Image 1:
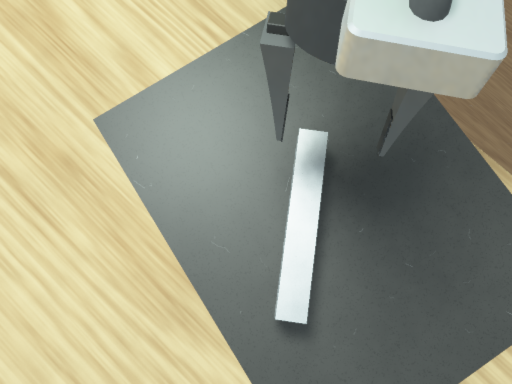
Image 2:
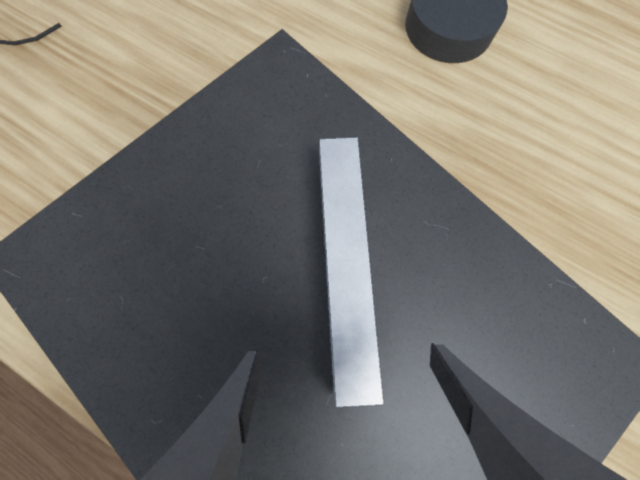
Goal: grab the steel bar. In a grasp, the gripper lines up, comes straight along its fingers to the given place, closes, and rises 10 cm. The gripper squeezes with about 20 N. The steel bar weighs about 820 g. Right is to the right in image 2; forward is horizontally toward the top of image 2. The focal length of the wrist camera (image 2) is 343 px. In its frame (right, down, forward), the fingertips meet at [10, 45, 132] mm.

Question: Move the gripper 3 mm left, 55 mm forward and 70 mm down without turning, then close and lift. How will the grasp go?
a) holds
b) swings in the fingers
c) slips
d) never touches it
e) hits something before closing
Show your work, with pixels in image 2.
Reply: Open fingertips: [278, 257] and [383, 254]
Their height above the table: 8 mm
Way in: clear.
The fingers overlap it by 29 mm from their tips.
Width at the pads: 22 mm
Once gripped, the pads press on it head-on.
Weight: about 820 g
Center of mass: [345, 263]
The pads can hold that.
Answer: a

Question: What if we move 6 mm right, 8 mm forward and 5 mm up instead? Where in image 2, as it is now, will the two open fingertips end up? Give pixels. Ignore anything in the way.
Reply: [276, 340] and [449, 334]

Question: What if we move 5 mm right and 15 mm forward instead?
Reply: [274, 320] and [438, 314]

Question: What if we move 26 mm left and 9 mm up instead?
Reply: [182, 362] and [364, 356]

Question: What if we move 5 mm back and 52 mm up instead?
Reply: [223, 399] and [500, 389]
